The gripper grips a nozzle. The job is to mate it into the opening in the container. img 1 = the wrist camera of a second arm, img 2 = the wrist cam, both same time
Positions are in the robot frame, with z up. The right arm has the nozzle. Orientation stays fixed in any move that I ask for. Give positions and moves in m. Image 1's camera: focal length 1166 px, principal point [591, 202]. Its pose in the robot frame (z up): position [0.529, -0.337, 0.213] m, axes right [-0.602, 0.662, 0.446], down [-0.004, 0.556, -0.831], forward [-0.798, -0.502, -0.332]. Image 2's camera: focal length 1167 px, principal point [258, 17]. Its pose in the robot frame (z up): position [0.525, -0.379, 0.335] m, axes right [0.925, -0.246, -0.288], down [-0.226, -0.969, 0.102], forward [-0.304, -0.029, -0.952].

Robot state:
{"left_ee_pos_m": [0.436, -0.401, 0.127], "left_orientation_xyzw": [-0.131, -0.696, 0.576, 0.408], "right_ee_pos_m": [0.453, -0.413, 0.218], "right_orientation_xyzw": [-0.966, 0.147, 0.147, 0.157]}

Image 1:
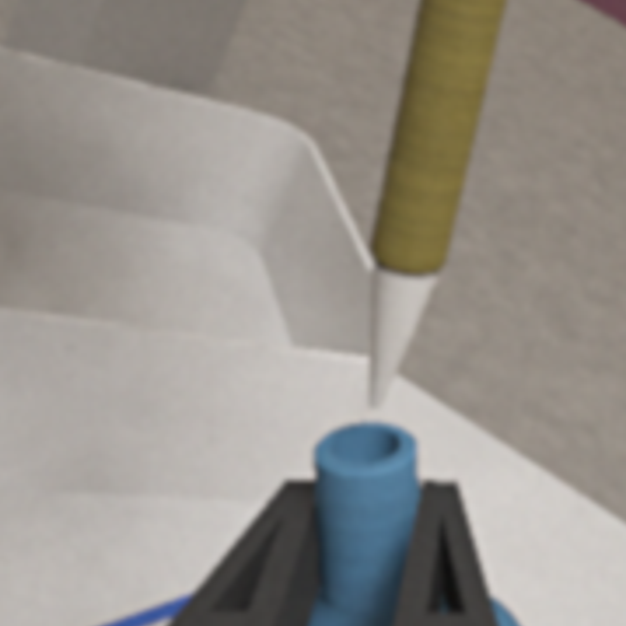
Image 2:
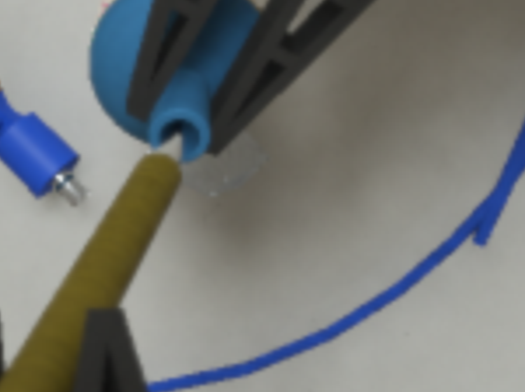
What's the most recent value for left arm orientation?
[-0.131, -0.696, 0.576, 0.408]
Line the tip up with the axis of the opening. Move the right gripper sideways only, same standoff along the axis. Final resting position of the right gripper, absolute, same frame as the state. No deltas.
[0.452, -0.416, 0.217]
